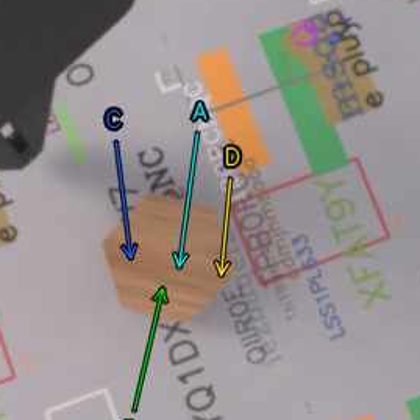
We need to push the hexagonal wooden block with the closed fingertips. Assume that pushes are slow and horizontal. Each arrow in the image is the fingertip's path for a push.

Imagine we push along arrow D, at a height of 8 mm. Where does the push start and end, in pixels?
From (230, 178) to (221, 274)

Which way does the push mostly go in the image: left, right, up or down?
down

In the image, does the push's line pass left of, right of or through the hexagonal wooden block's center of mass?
Right of it

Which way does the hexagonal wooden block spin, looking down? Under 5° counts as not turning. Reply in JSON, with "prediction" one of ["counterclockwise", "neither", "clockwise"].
{"prediction": "clockwise"}
